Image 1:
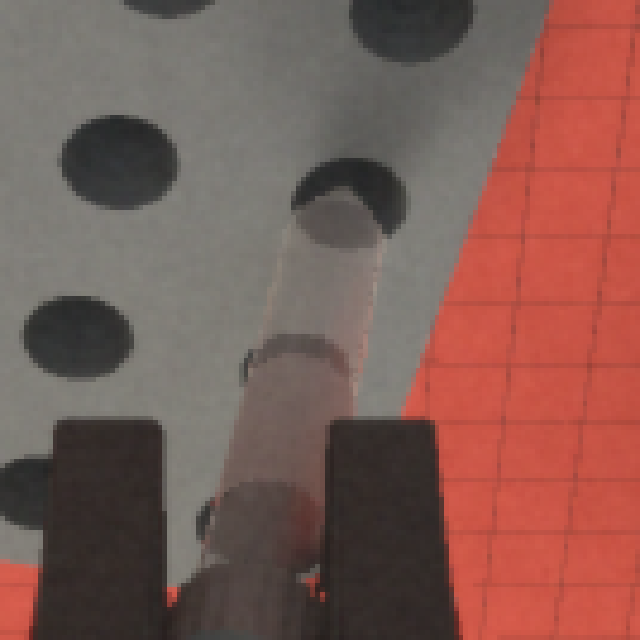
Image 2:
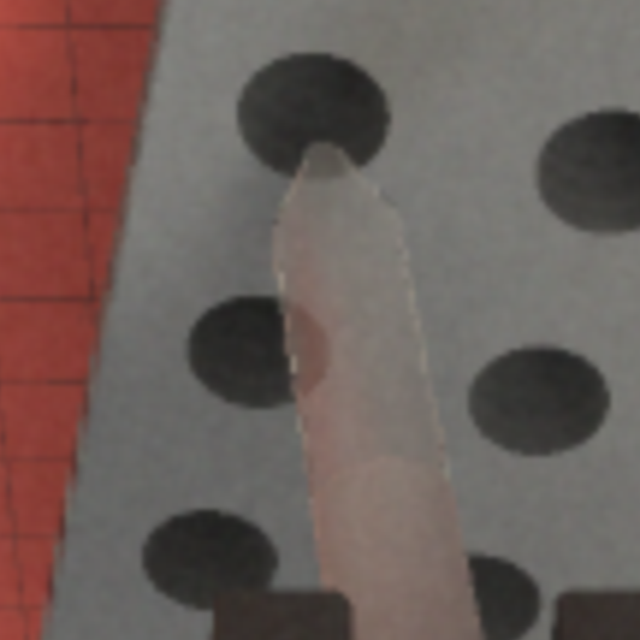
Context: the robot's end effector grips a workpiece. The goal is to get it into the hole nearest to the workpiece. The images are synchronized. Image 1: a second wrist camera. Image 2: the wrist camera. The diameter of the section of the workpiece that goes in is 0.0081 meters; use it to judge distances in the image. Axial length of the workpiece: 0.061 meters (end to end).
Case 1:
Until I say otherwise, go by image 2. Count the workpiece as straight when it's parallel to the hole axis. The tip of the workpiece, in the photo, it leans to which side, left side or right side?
left
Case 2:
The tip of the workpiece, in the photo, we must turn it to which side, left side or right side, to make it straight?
right
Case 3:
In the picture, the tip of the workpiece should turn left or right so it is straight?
right
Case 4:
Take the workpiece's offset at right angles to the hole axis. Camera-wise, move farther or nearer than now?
Nearer
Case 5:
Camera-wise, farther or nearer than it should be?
Farther
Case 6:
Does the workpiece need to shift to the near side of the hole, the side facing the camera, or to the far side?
near
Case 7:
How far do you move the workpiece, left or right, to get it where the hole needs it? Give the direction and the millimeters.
0.7 mm left
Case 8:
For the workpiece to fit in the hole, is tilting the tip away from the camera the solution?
Yes
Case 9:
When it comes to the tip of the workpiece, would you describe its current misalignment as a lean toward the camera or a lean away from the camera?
Toward
